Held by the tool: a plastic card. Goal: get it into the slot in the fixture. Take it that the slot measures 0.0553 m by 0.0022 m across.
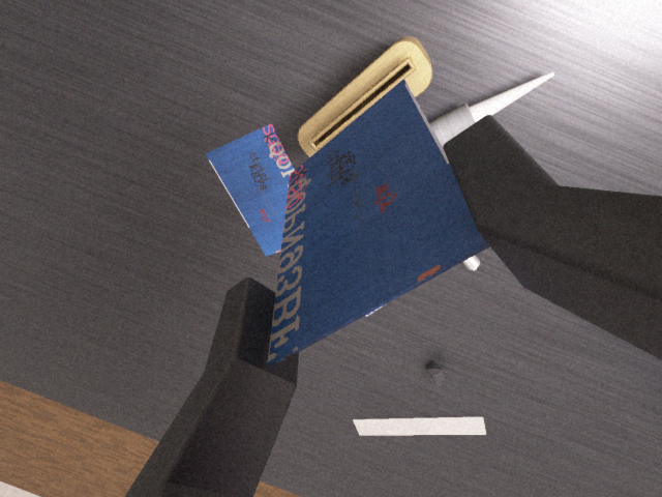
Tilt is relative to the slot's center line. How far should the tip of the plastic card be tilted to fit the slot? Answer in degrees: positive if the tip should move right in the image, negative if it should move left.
+12°

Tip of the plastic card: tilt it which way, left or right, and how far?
12° to the right

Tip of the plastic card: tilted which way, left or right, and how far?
12° to the left

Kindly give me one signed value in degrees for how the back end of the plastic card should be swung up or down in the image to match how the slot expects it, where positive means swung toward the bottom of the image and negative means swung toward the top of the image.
-9°

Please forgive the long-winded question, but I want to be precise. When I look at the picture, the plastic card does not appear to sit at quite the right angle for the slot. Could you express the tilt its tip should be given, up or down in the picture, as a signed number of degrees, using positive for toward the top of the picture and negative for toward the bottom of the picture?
-9°
